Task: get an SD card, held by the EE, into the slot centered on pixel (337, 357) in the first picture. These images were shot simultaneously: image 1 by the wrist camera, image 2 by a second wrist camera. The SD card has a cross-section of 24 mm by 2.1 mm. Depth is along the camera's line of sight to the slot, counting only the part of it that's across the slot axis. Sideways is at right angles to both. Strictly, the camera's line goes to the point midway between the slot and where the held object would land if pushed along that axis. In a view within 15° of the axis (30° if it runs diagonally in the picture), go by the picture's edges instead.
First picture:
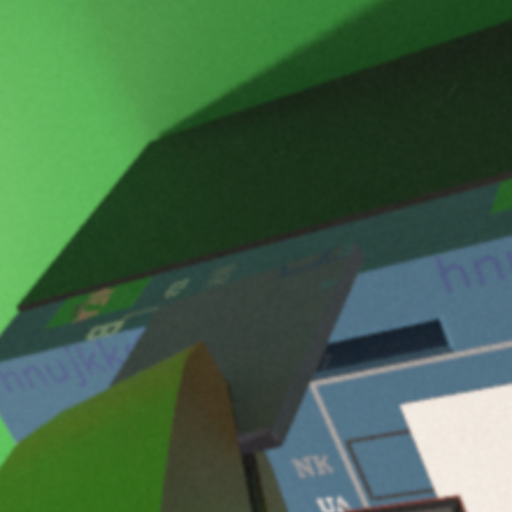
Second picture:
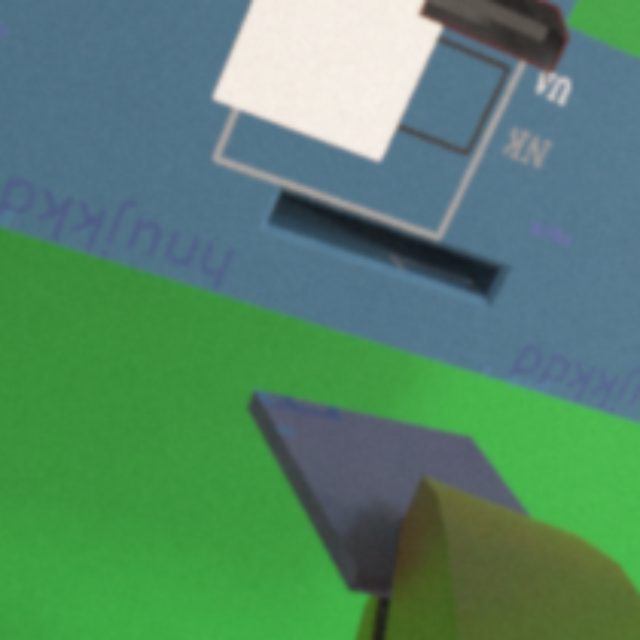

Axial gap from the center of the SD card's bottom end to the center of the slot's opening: 7.9 mm
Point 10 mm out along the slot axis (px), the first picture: (314, 407)
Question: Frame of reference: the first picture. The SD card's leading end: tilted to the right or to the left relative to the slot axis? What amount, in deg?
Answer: Left, 1 deg
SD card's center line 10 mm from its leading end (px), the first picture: (230, 333)
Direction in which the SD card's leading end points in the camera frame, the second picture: [-0.36, -0.53, 0.77]
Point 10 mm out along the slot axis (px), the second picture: (425, 292)
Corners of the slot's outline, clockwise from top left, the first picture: (234, 366), (438, 321), (448, 348), (245, 390)
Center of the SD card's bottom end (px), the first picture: (257, 282)
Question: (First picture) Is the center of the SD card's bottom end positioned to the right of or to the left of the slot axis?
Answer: Left
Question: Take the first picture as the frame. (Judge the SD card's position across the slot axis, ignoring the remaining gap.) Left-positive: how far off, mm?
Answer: 11.5 mm
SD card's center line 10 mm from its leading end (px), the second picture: (395, 472)
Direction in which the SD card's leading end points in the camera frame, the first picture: [0.33, -0.63, 0.70]
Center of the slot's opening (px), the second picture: (389, 249)
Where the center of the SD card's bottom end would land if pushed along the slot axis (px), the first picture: (278, 246)
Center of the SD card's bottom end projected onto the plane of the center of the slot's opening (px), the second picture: (337, 384)
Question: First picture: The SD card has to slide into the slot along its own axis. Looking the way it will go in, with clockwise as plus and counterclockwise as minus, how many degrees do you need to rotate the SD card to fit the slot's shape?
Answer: +3°
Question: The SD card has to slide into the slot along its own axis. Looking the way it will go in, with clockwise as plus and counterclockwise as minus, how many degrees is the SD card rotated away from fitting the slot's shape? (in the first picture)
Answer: -3°
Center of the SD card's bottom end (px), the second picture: (362, 421)
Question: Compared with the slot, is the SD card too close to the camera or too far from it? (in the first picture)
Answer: Too close
